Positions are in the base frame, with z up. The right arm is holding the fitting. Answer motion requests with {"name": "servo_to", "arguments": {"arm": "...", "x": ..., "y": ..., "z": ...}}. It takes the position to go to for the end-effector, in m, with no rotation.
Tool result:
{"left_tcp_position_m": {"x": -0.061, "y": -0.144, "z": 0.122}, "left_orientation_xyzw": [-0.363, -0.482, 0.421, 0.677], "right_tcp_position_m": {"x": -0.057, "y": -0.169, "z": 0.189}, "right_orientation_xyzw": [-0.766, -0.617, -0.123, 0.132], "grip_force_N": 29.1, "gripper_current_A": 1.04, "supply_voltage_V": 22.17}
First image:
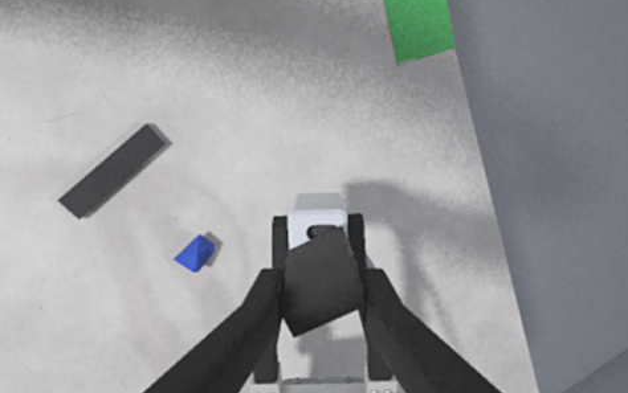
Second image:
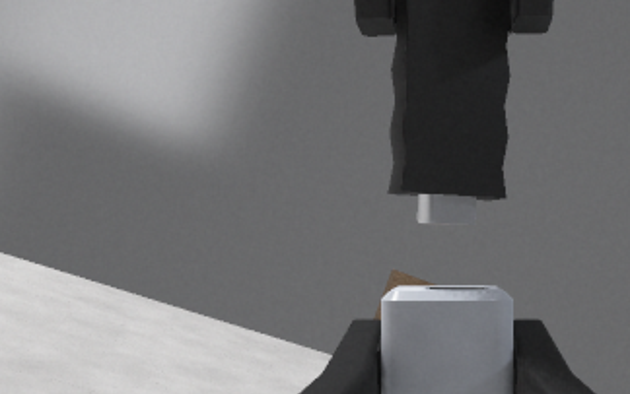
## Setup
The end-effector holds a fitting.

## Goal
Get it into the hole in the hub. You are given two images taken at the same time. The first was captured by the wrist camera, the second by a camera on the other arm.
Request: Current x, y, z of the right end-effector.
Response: {"x": -0.057, "y": -0.169, "z": 0.189}

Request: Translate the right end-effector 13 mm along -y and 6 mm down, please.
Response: {"name": "servo_to", "arguments": {"arm": "right", "x": -0.057, "y": -0.182, "z": 0.183}}
